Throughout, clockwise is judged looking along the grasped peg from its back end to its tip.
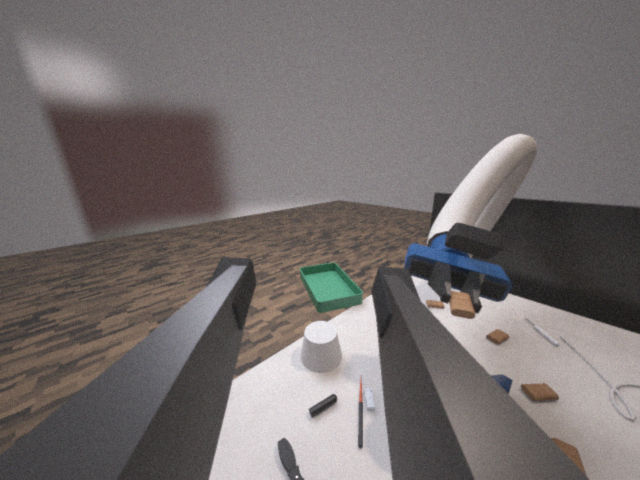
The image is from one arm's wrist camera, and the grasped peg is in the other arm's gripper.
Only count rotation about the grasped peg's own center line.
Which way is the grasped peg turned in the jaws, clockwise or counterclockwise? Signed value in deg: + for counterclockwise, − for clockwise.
-11
